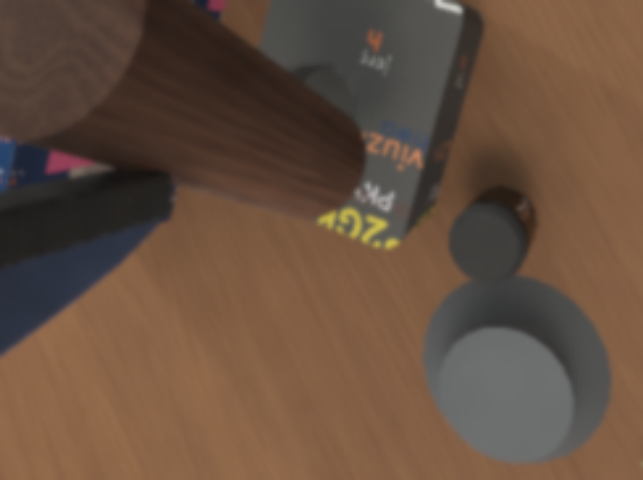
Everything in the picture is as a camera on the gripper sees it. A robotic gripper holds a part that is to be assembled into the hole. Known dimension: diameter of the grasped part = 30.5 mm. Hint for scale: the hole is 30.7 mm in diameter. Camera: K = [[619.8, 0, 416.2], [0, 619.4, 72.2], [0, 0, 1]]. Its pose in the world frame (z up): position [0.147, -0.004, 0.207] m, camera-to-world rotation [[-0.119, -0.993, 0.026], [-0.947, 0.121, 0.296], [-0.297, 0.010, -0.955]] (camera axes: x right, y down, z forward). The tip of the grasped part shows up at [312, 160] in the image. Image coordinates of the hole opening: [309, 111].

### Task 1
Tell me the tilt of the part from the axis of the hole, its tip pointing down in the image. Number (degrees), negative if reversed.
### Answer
20.0

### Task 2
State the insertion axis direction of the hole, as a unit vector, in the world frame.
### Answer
[0.00, 0.00, -1.00]

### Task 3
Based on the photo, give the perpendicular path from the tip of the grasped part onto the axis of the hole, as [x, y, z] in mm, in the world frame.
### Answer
[12.2, 17.2, 0.0]

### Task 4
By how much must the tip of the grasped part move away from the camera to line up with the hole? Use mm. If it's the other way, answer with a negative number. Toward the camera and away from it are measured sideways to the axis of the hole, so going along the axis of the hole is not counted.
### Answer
15.7

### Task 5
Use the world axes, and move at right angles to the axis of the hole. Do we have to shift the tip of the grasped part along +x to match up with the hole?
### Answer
yes

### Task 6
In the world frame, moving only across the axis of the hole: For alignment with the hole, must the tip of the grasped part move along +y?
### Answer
yes

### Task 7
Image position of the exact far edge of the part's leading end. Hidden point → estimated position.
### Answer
[260, 170]

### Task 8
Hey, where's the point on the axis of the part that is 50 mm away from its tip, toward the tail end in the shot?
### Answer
[196, 104]

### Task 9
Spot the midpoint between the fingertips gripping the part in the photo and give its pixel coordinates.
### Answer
[145, 63]

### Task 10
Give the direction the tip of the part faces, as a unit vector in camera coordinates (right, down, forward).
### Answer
[0.29, 0.34, 0.90]

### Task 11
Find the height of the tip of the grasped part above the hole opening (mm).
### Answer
34.5 mm

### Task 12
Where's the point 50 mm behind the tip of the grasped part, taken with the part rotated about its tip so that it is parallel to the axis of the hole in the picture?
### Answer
[188, 200]

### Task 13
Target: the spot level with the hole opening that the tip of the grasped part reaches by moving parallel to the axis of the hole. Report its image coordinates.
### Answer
[362, 144]

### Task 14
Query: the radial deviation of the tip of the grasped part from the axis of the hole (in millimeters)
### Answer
21.0 mm
